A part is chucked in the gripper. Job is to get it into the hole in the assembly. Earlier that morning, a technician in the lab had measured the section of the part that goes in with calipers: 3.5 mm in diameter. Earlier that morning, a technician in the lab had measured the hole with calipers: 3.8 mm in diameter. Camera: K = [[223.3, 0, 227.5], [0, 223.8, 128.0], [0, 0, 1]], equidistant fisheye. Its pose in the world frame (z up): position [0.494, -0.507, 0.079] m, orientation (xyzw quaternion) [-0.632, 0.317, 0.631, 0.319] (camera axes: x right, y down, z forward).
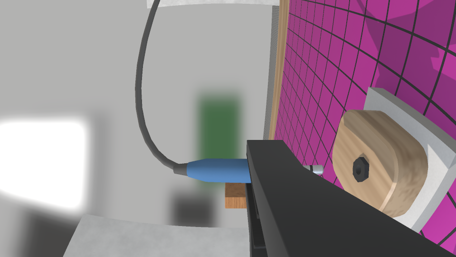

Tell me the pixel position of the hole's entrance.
(358, 169)
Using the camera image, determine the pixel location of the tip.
(323, 169)
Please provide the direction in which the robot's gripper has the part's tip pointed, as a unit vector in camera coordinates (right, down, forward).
[0.98, -0.02, -0.18]
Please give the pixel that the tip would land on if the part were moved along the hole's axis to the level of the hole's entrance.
(357, 167)
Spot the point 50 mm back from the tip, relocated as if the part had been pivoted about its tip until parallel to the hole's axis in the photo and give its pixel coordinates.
(183, 171)
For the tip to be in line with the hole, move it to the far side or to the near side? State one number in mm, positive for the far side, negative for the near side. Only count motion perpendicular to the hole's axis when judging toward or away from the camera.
-0.9
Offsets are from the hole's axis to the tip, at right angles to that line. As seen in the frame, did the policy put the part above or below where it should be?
Above
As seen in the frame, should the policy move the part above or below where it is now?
Below
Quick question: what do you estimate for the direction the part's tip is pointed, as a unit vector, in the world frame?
[0.12, -0.13, -0.98]
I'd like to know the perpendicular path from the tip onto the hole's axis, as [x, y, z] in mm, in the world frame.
[0.0, -1.3, 0.0]
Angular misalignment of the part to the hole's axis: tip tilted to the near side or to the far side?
near side
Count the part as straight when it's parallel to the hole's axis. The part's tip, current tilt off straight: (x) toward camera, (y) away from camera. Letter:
x
